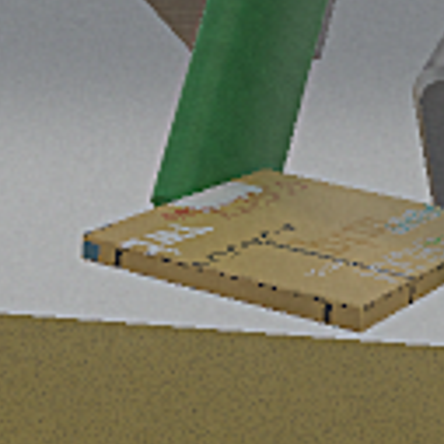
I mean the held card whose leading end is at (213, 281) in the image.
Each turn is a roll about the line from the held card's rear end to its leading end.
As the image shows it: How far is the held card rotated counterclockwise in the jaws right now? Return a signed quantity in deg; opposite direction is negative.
-8
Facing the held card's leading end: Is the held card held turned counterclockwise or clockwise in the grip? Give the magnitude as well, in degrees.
clockwise, 8°
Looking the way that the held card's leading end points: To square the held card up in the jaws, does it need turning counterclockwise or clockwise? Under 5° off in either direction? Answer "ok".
clockwise
